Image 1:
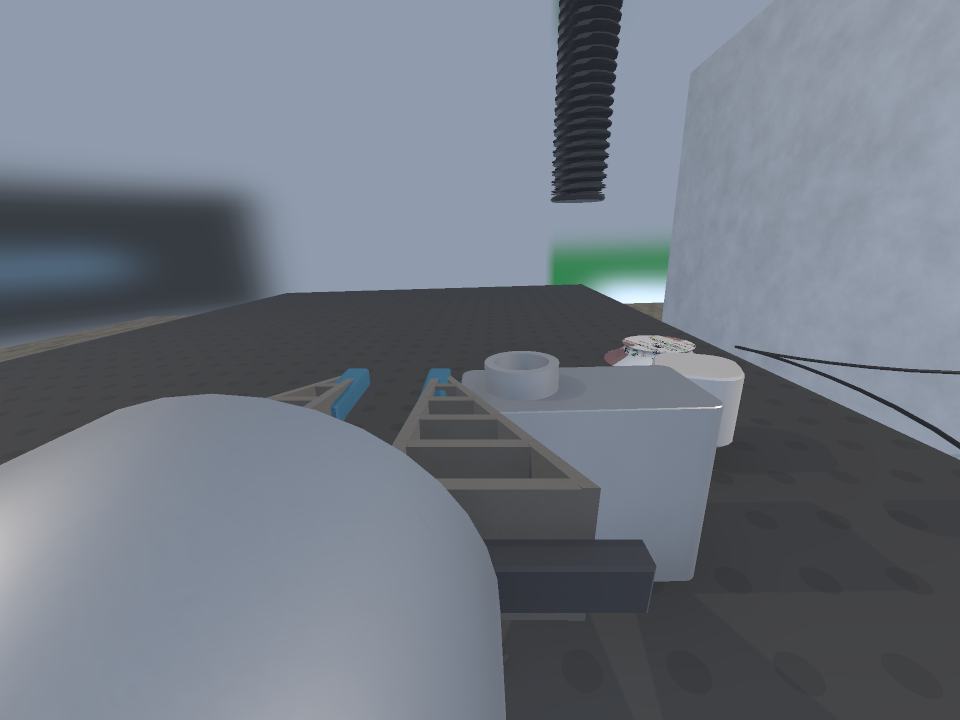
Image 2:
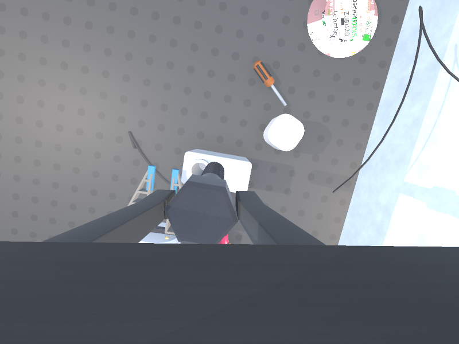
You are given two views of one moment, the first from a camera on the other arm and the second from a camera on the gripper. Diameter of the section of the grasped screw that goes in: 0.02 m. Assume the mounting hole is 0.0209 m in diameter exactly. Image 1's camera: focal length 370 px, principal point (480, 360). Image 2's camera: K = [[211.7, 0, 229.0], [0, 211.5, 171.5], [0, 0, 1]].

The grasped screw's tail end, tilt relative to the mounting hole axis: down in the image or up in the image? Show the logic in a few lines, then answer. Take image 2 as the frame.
Tip at (214, 171)
50 mm back along its center line: (211, 182)
If it were straight, that would be at (210, 180)
The difference has a component of 2.3 px down in the image
At about 1.27 px/mm, that's 2.3 / 1.27 = 1.8 mm
Its tail end leans asin(1.8 / 50) = 2° that way, so its tip points up in the image
Answer: down
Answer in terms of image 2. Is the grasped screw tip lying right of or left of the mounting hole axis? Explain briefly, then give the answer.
Tip at (214, 171), mounting hole at (199, 170)
Gap along the axis ≈ 56.9 mm
Pushed straight in, it lands at (217, 164)
Its miss has a component of 18.1 px right
Scale that way ≈ 0.78 px/mm
Offset = 18.1 / 0.78 = 23.2 mm
Answer: right
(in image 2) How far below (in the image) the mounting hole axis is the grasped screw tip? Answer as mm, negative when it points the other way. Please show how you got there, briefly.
Tip at (214, 171), mounting hole at (199, 170)
Gap along the axis ≈ 56.9 mm
Pushed straight in, it lands at (217, 164)
Its miss has a component of 6.1 px up in the image
Scale that way ≈ 0.78 px/mm
Offset = 6.1 / 0.78 = 7.8 mm
Answer: -7.8
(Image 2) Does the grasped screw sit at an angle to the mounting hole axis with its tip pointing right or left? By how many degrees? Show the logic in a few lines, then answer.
Tip at (214, 171)
50 mm back along its center line: (211, 182)
If it were straight, that would be at (210, 180)
The difference has a component of 0.9 px right
At about 1.29 px/mm, that's 0.9 / 1.29 = 0.7 mm
Its tail end leans asin(0.7 / 50) = 1° that way, so its tip points left
Answer: left, 1°
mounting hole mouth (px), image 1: (521, 361)
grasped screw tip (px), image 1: (577, 201)
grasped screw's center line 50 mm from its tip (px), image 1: (588, 32)
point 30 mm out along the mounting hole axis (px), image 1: (521, 281)
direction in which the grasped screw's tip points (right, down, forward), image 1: [0.01, 0.94, 0.33]
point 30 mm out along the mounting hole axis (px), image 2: (195, 174)
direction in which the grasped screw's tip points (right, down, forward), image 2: [-0.01, -0.19, 0.98]
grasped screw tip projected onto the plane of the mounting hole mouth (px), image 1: (570, 351)
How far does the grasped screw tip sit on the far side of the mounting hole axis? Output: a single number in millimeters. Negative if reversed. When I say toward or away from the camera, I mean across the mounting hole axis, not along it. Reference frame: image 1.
15.0
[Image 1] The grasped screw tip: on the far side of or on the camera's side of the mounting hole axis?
far side
